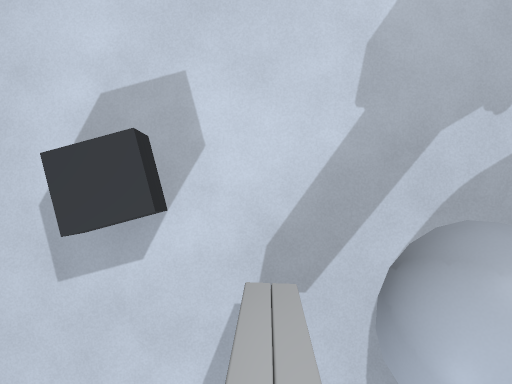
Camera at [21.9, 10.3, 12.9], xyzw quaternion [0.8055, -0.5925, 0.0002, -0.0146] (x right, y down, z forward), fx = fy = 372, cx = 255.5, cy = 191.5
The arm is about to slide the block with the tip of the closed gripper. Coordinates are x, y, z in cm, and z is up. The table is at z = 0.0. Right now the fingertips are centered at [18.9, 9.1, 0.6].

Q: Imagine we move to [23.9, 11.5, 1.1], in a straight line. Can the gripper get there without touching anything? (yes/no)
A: yes

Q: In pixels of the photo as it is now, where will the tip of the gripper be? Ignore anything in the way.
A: [247, 129]

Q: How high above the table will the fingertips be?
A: 1.1 cm

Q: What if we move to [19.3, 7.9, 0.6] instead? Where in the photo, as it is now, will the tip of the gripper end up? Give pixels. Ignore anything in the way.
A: [311, 298]
